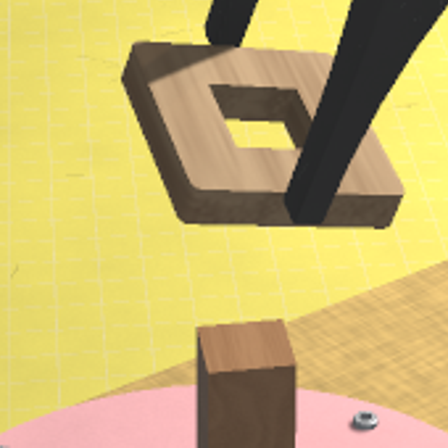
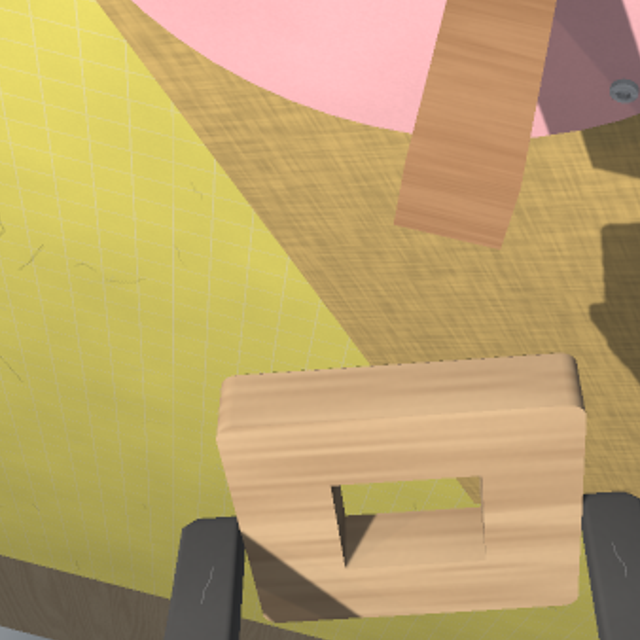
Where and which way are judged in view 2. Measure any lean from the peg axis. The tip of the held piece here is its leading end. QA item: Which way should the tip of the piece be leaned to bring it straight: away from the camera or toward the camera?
The tip should be leaned 16° toward the camera.

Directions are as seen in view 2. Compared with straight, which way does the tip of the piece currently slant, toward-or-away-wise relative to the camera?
Away from the camera

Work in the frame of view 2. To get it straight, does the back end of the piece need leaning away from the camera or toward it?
Away from the camera

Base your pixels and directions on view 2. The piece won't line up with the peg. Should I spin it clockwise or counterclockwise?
Spin it 11° clockwise.

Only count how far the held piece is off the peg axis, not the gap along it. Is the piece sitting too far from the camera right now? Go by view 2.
No

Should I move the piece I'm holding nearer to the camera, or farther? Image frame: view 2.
I should move it farther.

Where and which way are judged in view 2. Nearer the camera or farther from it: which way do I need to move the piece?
Farther from it.

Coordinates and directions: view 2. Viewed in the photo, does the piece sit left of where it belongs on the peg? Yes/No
No

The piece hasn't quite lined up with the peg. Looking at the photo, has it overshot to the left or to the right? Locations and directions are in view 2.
It has overshot to the right.

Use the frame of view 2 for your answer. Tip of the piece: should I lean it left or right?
Right.

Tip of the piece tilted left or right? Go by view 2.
Left

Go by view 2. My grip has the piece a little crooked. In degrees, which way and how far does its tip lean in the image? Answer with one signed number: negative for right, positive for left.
12°
